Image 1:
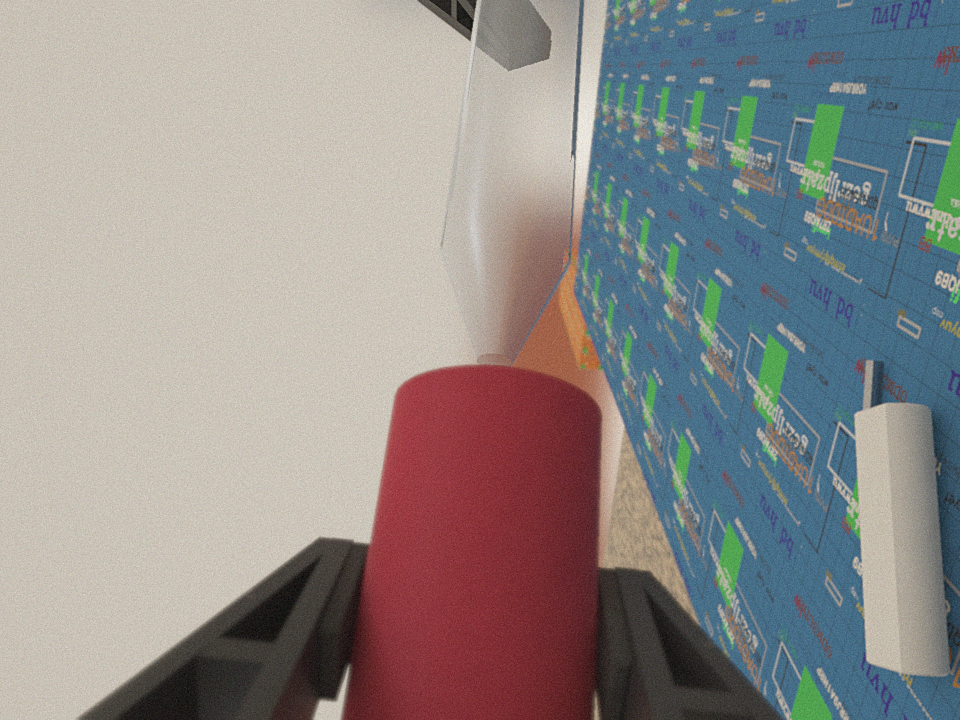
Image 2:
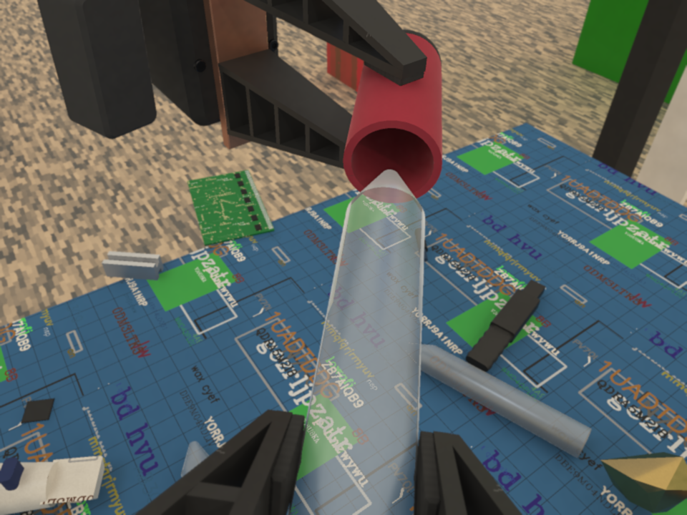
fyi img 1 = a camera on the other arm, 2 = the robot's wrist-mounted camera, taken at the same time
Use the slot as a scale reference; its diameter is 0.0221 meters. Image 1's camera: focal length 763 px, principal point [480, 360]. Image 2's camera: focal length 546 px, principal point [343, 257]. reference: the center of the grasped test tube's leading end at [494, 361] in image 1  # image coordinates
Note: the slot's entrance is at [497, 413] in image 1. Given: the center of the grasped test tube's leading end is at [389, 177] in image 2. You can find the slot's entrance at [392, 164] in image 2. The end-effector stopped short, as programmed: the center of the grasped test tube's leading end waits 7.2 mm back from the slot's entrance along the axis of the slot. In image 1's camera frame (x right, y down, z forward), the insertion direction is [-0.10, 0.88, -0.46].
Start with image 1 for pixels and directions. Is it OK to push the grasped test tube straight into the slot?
Yes. It's lined up and straight, so push it straight in.
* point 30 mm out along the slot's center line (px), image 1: [515, 224]
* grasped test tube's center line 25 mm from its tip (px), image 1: [509, 211]
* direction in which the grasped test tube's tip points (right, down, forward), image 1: [-0.10, 0.88, -0.46]
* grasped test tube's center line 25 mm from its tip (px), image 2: [382, 242]
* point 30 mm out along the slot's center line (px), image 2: [384, 239]
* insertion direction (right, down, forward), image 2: [0.12, -0.69, 0.71]
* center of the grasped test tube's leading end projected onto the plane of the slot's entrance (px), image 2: [391, 161]
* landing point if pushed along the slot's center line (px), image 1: [489, 411]
